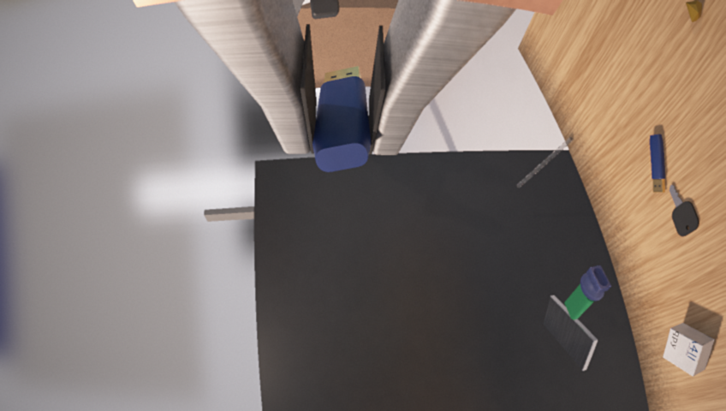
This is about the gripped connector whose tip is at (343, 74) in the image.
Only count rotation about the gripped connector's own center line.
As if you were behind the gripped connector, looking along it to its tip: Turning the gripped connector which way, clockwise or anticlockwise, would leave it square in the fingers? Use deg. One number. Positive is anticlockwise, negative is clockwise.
-14
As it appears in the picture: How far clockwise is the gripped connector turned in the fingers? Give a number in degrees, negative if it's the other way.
-14
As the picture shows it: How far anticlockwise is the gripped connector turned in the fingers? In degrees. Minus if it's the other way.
14
